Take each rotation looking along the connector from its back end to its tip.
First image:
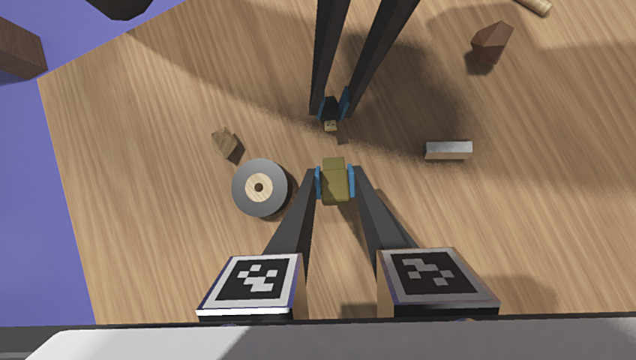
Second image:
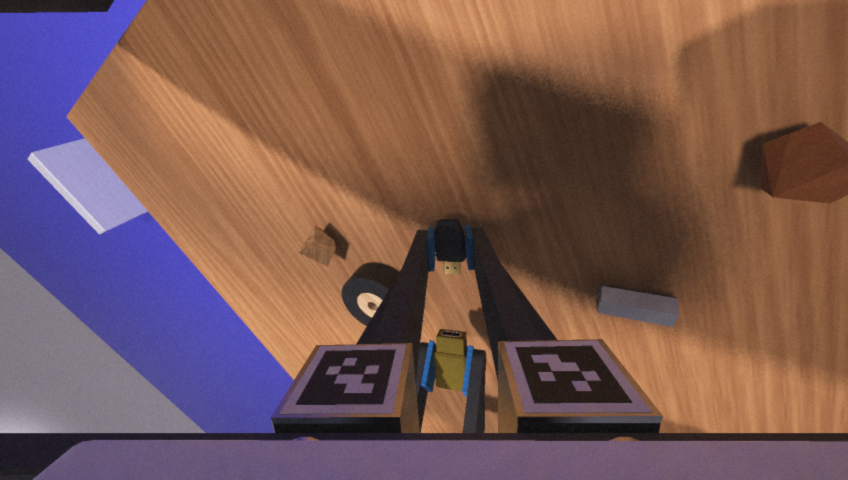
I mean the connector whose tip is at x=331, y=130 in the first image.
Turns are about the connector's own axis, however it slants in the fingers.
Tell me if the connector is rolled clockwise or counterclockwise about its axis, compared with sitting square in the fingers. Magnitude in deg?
17.2 degrees clockwise
